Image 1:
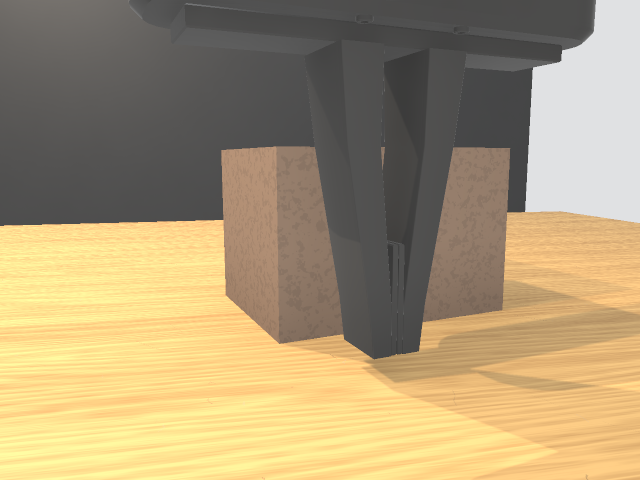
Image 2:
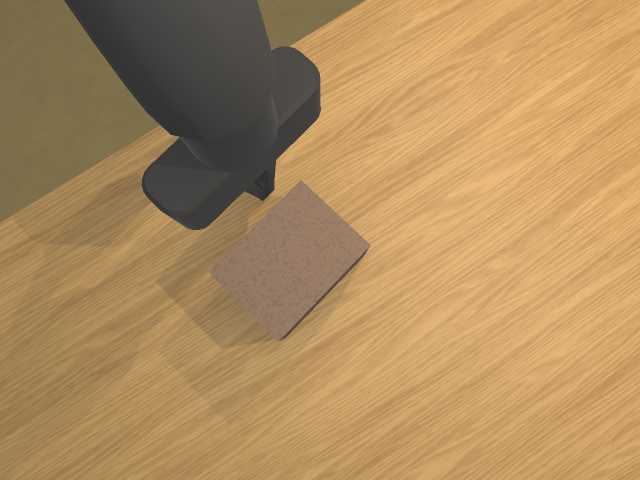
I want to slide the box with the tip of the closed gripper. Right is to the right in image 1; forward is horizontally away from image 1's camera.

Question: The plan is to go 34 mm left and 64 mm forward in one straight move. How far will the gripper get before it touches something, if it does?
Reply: About 30 mm
